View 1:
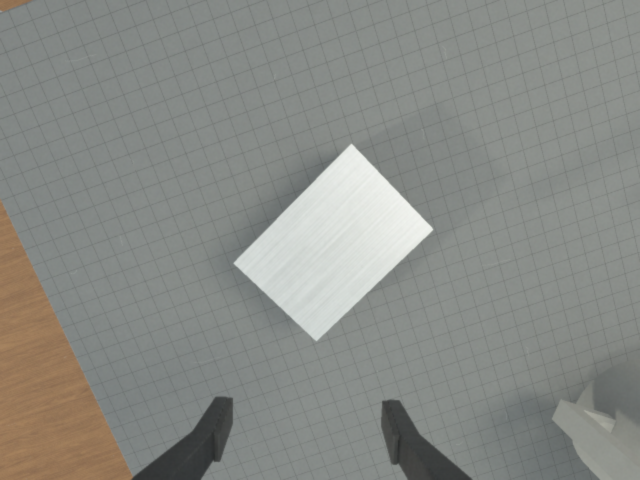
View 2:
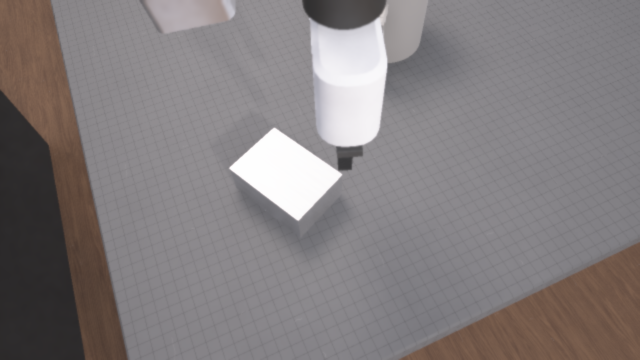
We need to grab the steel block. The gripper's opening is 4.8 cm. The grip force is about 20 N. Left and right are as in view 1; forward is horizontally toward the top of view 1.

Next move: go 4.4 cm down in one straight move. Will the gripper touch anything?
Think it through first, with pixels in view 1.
Path of the gripper's tip: [307, 411] to [309, 351]
Height above the table: 9.0 cm to 4.6 cm
Nothing is in the way.
Answer: No.
